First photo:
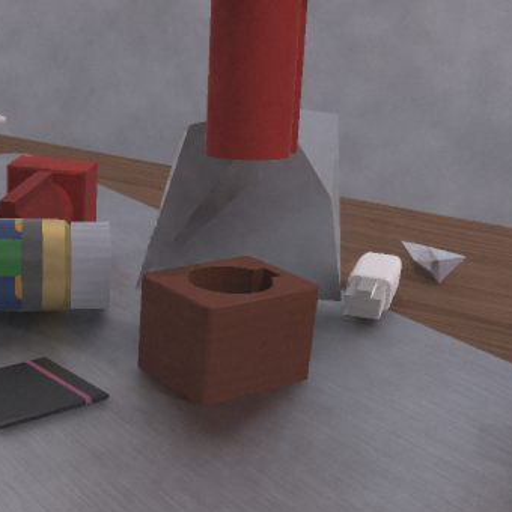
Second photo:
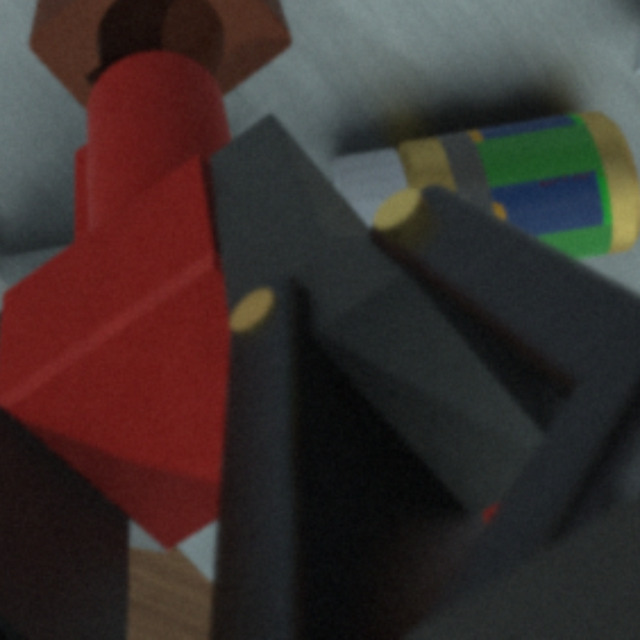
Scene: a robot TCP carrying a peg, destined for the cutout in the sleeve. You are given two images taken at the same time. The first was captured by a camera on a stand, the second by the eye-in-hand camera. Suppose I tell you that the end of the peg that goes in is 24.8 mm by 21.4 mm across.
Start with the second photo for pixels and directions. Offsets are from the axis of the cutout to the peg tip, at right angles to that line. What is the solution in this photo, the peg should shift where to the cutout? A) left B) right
B
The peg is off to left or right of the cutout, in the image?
Left
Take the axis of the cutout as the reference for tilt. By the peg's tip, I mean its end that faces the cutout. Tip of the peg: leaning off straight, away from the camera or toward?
Toward
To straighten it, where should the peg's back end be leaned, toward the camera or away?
It should be leaned toward the camera.
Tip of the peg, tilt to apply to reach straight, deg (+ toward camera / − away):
-5°
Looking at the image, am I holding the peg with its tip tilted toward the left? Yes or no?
Yes
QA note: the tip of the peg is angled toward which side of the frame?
Left
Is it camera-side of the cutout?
Yes.
